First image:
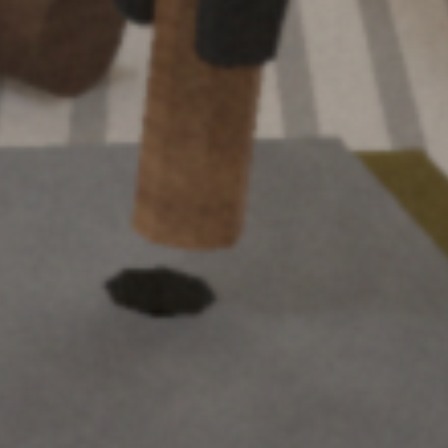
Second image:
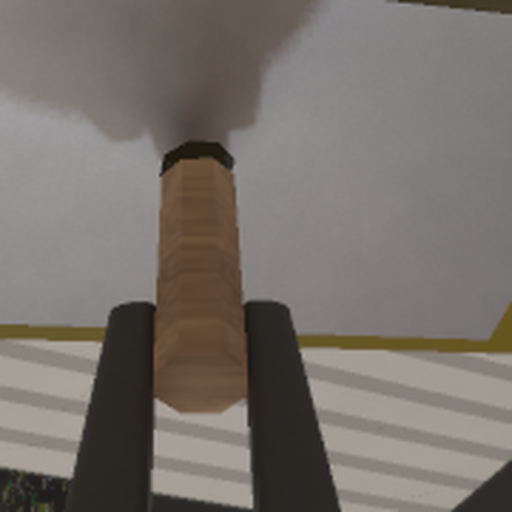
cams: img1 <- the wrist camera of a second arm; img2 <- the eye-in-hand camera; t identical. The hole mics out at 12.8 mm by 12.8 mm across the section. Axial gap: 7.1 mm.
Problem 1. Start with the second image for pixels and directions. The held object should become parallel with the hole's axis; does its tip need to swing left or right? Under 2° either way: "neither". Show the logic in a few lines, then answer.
Tip at (198, 186)
30 mm back along its center line: (200, 348)
If it were straight, that would be at (219, 356)
The difference has a component of 18.0 px left
At about 7.35 px/mm, that's 18.0 / 7.35 = 2.4 mm
Its tail end leans asin(2.4 / 30) = 5° that way, so its tip points right
Final answer: left
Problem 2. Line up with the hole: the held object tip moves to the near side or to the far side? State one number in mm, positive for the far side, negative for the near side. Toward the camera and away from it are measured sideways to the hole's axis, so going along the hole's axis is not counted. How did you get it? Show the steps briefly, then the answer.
The second image: tip at (198, 186), hole at (197, 167)
The first image: tip at (186, 232), hole at (160, 291)
Let g be the gap along the axis, d the offset away from the second image's camera, and s the offset to the right in the second image
s ≈ -0.3 mm
In the second image it looks 3.0 mm out along the axis: 0.73 g + 0.68 d = 3.0
In the first image it looks 7.3 mm out along the axis: 0.9 g - 0.26 d - 0.36 s = 7.3
Solving: g = 7.1 mm, d = -3.2 mm
Final answer: 3.2
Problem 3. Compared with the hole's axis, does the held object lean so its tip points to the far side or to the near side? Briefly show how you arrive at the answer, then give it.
If it were straight, the held object would be seen about 48° from end-on
It's seen about 44° from end-on
Its tail end leans 48 - 44 = 4° to the near side, so its tip points to the far side
Final answer: far side
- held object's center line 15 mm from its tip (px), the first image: (201, 109)
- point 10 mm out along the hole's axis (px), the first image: (167, 215)
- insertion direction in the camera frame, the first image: [-0.09, 0.86, 0.51]
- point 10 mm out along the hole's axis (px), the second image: (203, 213)
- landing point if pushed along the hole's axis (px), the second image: (194, 155)
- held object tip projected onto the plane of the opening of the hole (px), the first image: (181, 286)
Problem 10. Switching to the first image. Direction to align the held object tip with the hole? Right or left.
left
